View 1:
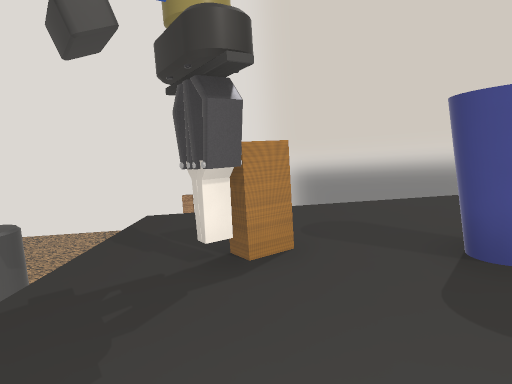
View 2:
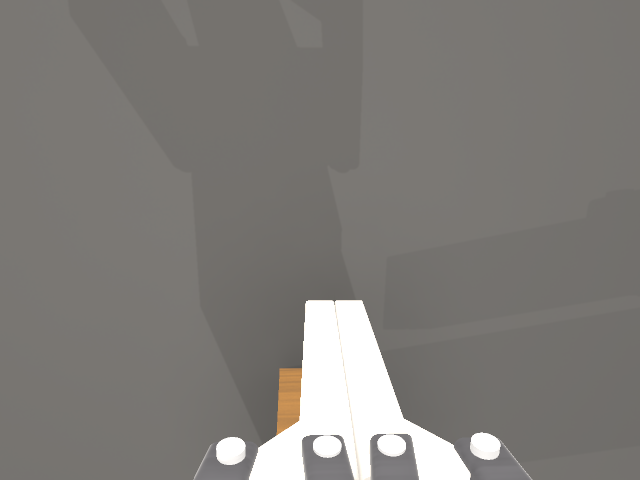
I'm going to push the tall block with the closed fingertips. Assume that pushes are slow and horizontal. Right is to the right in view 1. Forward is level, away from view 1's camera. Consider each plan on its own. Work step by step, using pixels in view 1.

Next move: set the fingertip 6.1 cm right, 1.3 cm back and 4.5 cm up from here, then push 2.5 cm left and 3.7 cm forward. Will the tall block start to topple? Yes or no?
Center of mass: (258, 197)
Path: (292, 177) to (257, 176)
The push is 6.3 cm up, and the edge of the base is 1.5 cm past the center of mass.
Tipping takes table friction over about 0.2, and most tables have more.
Answer: Yes

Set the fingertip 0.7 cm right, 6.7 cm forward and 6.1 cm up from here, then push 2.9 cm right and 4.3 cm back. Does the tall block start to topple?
Center of mass: (258, 197)
Path: (226, 158) to (256, 156)
The push is 8.0 cm up, and the edge of the base is 1.5 cm past the center of mass.
Tipping takes table friction over about 0.2, and most tables have more.
Answer: Yes
